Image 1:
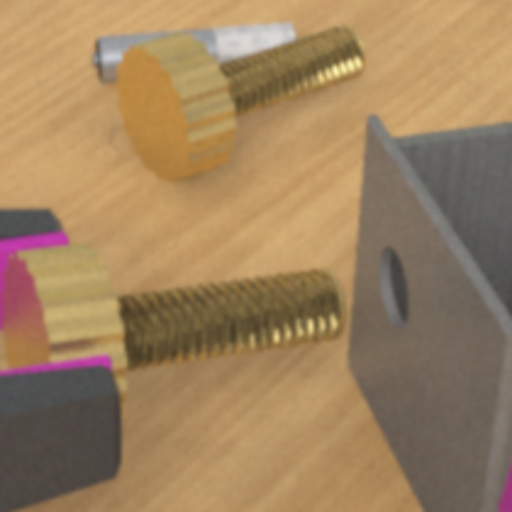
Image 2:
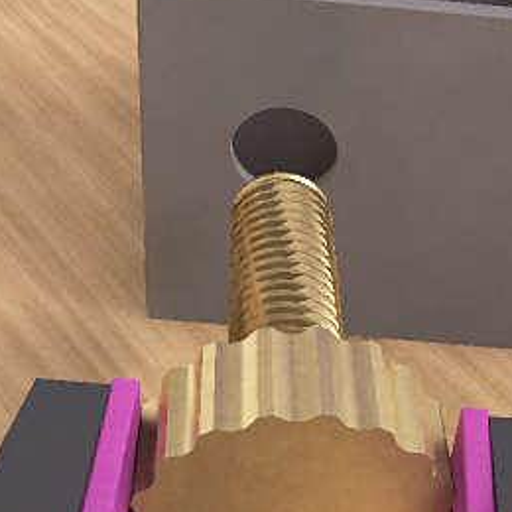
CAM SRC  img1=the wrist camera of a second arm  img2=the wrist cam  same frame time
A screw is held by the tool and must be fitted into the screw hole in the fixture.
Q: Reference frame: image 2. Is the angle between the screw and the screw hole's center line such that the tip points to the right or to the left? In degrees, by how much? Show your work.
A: Tip at (280, 212)
30 mm back along its center line: (287, 382)
If it were straight, that would be at (259, 399)
The difference has a component of 25.8 px to the right
At about 10.08 px/mm, that's 25.8 / 10.08 = 2.6 mm
Its back end leans asin(2.6 / 30) = 5° that way, so its tip points to the left
Answer: 5° left
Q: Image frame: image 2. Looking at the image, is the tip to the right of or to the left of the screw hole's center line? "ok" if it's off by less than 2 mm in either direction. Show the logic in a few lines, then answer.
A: Tip at (280, 212), screw hole at (284, 153)
Gap along the axis ≈ 10.5 mm
Pushed straight in, it lands at (286, 160)
Its miss has a component of 2.9 px to the right
Scale that way ≈ 8.11 px/mm
Offset = 2.9 / 8.11 = 0.4 mm
Answer: ok
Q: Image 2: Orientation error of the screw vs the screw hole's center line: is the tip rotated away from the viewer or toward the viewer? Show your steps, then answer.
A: If it were straight, the screw would be seen about 39° from end-on
It's seen about 34° from end-on
Its back end leans 39 - 34 = 5° toward the viewer, so its tip points away from the viewer
Answer: away
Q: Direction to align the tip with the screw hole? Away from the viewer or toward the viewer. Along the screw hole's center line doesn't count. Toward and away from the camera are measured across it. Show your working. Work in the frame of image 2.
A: Image 2: tip at (280, 212), screw hole at (284, 153)
Image 1: tip at (331, 303), screw hole at (393, 287)
Let g be the gap along the axis, d the offset away from image 2's camera, and s the offset to the right in image 2
s ≈ 0.4 mm
In image 2 it looks 7.0 mm out along the axis: 0.59 g + 0.81 d = 7.0
In image 1 it looks 10.1 mm out along the axis: 0.95 g + 0.21 d - 0.24 s = 10.1
Solving: g = 10.5 mm, d = 1.0 mm
Answer: toward
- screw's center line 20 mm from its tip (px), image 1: (214, 320)
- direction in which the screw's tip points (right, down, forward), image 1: [0.93, -0.11, 0.35]
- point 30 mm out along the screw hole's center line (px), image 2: (265, 320)
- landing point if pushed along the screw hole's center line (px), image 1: (393, 293)
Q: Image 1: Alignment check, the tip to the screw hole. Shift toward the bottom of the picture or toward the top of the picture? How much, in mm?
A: 1.0 mm up
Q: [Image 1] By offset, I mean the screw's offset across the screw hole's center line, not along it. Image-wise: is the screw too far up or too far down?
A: Too far down
